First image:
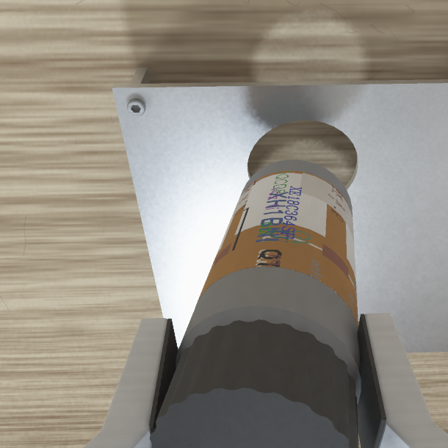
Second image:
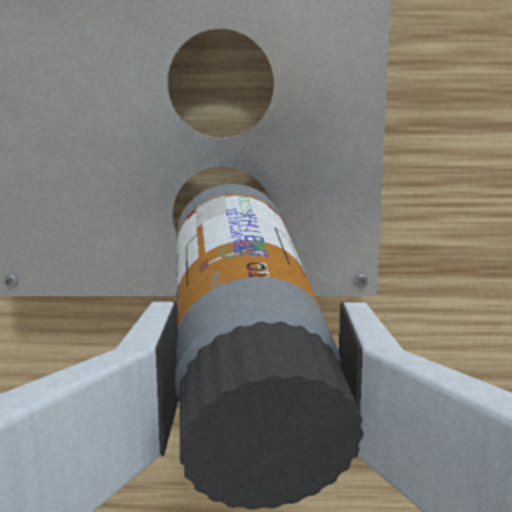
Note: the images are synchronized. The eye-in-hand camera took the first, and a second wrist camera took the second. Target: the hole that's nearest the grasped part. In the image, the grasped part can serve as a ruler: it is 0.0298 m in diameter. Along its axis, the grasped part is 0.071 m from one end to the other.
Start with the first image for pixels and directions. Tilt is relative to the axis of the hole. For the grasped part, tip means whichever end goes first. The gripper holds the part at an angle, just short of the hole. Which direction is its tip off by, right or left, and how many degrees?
Right, 7 degrees
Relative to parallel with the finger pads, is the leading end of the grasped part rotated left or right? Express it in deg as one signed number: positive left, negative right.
-8
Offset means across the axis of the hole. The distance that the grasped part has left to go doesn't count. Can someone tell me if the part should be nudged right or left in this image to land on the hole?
It should be nudged right.
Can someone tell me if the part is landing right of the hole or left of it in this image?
It's landing left of it.
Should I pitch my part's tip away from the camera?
No.
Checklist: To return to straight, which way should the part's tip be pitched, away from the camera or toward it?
The tip should be pitched 13° toward the camera.
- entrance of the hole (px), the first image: (302, 167)
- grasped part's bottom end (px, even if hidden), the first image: (295, 207)
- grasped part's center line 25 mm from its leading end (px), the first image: (286, 262)
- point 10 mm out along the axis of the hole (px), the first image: (305, 189)
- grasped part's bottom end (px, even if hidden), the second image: (229, 229)
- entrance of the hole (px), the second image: (222, 216)
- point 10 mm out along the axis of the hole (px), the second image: (220, 224)
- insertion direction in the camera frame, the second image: [0.01, -0.19, 0.98]
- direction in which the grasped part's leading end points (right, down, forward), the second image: [-0.13, -0.39, 0.91]
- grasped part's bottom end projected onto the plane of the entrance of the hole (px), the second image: (232, 215)
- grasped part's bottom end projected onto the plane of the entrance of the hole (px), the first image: (291, 169)
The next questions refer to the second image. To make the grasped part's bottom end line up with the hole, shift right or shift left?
left
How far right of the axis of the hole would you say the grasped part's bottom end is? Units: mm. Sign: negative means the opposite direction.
3.2
